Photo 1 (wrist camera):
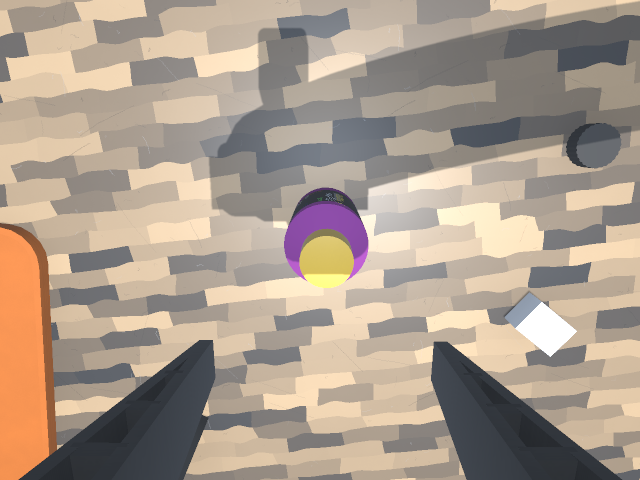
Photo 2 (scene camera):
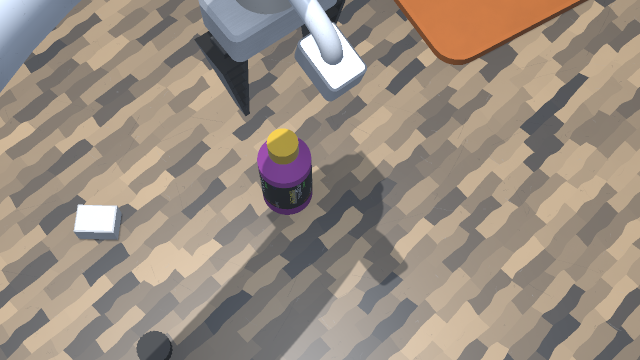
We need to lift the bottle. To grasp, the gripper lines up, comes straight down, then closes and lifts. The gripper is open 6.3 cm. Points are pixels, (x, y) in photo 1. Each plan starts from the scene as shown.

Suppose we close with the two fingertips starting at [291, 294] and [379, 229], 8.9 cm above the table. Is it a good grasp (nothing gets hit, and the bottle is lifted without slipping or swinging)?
Yes

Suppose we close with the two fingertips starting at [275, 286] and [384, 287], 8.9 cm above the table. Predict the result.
It slips out as the fingers close.

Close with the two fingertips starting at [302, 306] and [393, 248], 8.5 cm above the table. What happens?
It slips out as the fingers close.

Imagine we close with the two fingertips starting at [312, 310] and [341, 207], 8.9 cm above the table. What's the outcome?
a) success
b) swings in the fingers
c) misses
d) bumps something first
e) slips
a

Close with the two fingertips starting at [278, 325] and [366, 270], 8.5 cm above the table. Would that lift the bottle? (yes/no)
no

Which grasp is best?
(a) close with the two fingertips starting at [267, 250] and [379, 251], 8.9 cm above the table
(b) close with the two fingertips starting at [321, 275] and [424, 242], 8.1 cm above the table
(a)

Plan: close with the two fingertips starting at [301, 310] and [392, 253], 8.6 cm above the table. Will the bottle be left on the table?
Yes

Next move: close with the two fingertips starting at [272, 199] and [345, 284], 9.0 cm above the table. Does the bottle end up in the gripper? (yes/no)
yes

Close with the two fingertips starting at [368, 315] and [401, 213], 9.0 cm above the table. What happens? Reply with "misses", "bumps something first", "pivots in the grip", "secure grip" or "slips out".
misses

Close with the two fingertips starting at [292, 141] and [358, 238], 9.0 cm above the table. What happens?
A finger hits the bottle on the way in.

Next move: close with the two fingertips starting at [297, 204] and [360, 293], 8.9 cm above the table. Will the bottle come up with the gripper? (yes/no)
yes

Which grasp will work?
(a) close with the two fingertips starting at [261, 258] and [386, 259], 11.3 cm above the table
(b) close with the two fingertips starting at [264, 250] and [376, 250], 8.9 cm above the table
(b)
